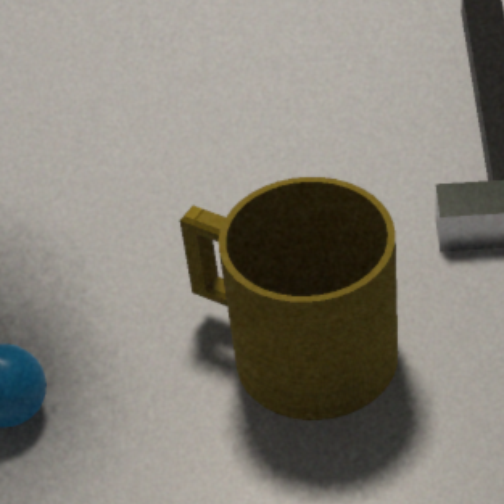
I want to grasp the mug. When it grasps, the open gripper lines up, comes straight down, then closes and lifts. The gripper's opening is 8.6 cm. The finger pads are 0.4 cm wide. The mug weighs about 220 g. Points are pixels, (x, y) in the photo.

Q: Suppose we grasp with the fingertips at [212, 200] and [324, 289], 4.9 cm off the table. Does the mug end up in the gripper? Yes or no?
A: Yes
